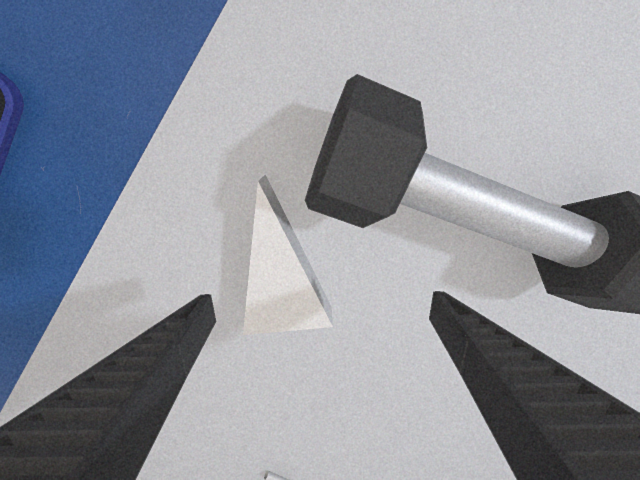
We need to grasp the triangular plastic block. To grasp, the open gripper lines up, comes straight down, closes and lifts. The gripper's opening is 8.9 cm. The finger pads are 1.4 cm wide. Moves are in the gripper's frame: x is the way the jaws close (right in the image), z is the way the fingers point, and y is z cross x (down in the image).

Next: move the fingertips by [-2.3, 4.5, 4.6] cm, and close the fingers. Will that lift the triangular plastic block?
Yes

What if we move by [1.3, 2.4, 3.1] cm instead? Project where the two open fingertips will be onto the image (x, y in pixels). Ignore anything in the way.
[264, 310] and [426, 307]

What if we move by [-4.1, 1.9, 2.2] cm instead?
[155, 313] and [329, 310]
